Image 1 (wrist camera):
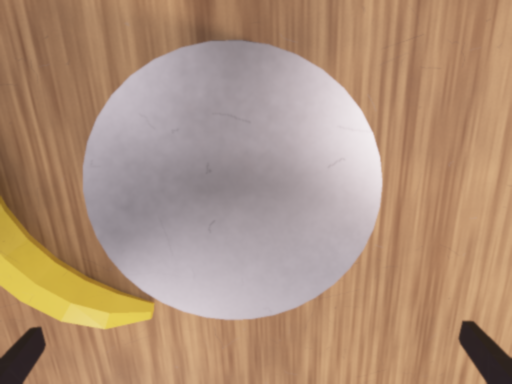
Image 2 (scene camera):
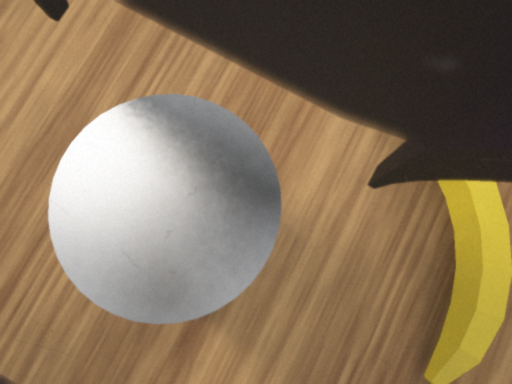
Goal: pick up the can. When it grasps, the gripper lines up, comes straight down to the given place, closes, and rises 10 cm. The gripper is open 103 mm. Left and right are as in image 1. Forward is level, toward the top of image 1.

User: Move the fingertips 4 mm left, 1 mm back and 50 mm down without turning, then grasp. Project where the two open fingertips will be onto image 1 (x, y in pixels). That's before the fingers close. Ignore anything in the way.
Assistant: [102, 240] and [381, 237]

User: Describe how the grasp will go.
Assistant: It slips out as the fingers close.
